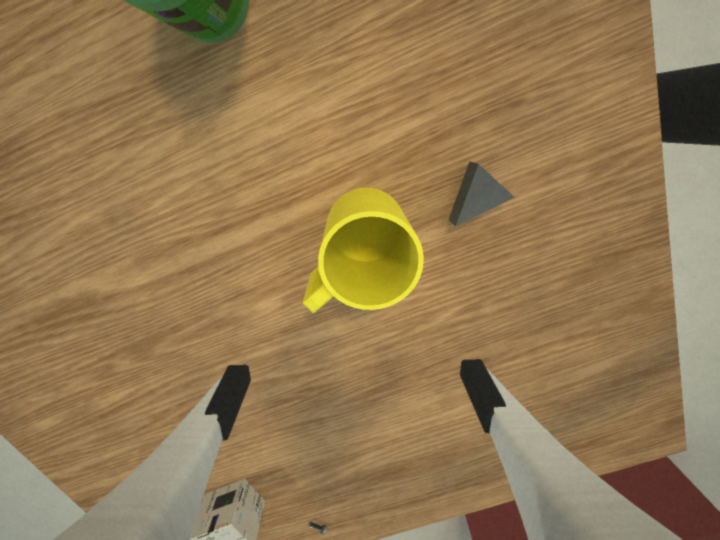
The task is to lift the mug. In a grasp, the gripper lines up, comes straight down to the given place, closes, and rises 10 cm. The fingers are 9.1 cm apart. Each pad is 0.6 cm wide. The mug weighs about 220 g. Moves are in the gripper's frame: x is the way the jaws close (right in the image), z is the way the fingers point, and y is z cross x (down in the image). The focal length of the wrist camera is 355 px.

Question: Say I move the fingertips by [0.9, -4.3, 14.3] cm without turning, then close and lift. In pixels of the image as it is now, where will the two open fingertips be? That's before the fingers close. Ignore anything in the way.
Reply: [304, 204] and [424, 202]

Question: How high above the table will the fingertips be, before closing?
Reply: 6.0 cm

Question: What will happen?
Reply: A finger catches its edge, and pushes it aside.
